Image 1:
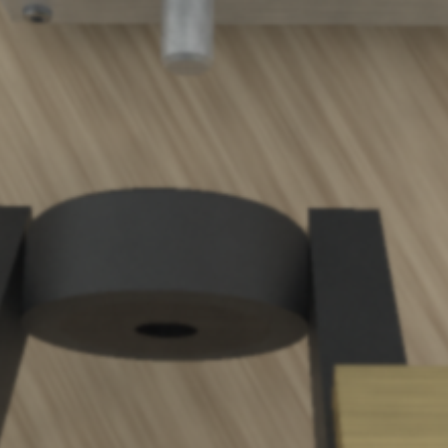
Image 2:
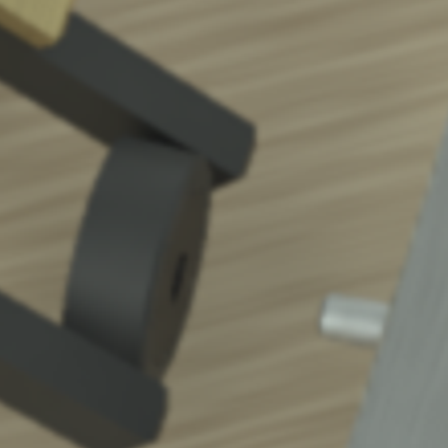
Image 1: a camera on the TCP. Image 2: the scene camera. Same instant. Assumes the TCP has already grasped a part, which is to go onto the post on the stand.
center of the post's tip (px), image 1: (187, 67)
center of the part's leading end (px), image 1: (169, 237)
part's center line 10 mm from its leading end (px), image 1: (167, 309)
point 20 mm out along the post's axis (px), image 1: (185, 208)
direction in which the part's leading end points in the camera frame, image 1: [0.00, -0.95, 0.31]
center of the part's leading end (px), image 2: (178, 277)
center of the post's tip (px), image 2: (323, 315)
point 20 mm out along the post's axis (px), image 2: (197, 290)
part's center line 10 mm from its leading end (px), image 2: (115, 261)
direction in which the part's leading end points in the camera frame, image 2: [0.97, 0.25, -0.01]
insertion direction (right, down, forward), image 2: [0.97, 0.20, -0.11]
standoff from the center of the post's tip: 23.8 mm
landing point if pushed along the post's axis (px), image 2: (328, 307)
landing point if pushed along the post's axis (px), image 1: (172, 71)
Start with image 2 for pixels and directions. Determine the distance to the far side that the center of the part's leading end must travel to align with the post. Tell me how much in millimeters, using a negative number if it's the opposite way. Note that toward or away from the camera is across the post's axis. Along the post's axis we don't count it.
-2.0
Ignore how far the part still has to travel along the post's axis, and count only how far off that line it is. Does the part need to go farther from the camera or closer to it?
Closer to the camera, by 2.0 mm.
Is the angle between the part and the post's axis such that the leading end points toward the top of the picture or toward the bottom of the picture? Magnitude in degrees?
3° down
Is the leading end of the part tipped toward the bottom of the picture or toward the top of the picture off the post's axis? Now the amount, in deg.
3° down
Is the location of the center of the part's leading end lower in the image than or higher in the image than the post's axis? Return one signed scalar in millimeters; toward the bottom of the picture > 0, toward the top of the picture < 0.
-1.4
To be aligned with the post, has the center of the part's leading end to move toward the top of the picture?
no
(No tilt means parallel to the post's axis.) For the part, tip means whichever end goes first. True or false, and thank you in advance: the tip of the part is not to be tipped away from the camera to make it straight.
True
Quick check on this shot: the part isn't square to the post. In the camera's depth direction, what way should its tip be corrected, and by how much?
Toward the camera, 5°
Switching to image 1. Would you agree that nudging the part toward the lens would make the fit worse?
No
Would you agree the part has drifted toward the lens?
No
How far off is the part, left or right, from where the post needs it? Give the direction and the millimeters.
2.1 mm left
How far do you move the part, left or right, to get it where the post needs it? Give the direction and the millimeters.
2.1 mm right
